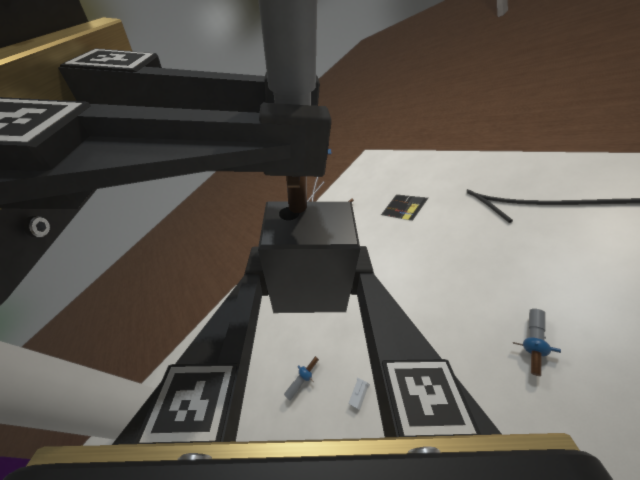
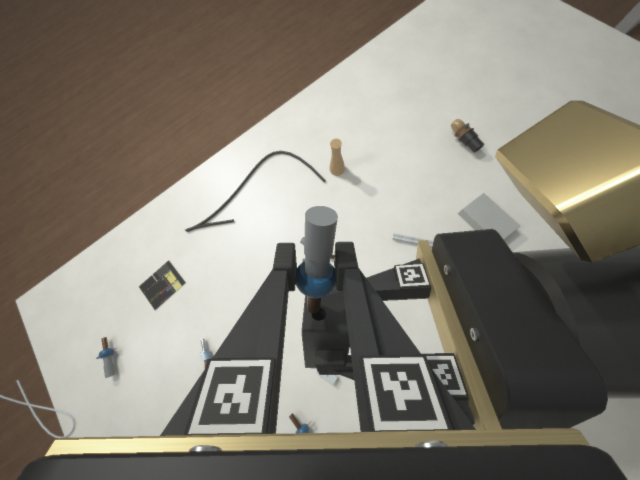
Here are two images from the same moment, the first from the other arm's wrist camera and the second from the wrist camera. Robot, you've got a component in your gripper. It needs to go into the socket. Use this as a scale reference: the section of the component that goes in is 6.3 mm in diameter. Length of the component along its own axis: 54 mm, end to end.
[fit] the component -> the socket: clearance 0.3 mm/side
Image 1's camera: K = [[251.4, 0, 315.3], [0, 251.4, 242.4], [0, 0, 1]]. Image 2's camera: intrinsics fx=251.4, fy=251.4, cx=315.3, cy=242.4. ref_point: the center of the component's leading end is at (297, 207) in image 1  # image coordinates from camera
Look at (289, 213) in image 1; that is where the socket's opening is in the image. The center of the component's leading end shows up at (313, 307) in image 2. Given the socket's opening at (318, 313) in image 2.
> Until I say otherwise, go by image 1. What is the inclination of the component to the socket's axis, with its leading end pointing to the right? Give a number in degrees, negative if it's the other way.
0

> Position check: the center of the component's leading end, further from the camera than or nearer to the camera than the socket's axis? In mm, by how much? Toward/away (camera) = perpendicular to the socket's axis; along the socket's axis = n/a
2.4 mm further

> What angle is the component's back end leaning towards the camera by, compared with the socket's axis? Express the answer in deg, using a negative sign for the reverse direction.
4
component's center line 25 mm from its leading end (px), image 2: (316, 273)
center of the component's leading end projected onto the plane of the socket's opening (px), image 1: (297, 208)
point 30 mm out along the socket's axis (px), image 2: (318, 271)
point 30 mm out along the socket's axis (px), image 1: (281, 121)
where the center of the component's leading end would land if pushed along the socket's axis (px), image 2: (313, 308)

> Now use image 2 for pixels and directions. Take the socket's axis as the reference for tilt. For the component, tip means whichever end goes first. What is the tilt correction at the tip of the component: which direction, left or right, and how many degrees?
Right, 4°

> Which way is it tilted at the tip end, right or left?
left
